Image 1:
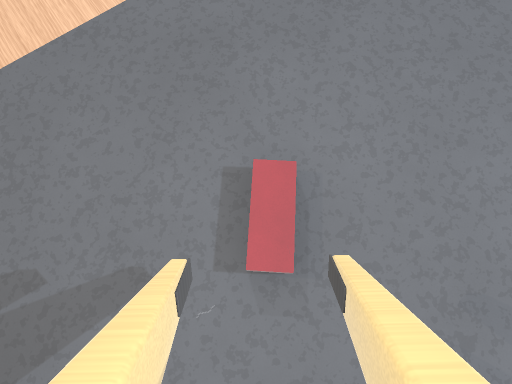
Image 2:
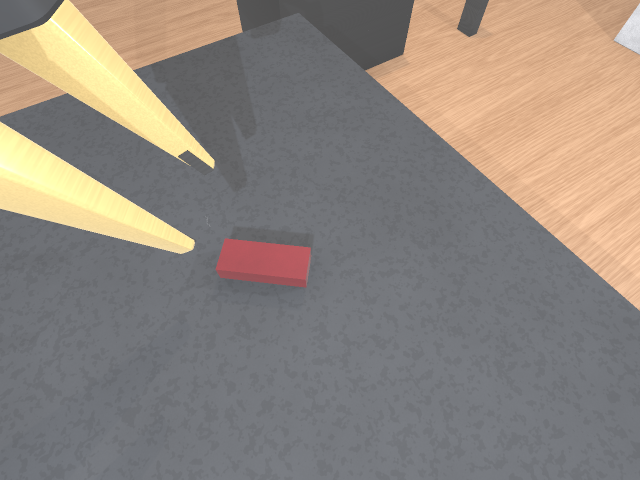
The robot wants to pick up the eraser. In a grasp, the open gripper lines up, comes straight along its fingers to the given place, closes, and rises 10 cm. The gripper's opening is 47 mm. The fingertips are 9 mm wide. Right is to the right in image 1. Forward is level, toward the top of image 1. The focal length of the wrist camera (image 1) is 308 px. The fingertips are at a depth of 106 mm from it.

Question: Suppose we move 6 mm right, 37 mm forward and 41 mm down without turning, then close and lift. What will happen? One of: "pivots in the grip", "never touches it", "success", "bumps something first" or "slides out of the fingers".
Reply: never touches it
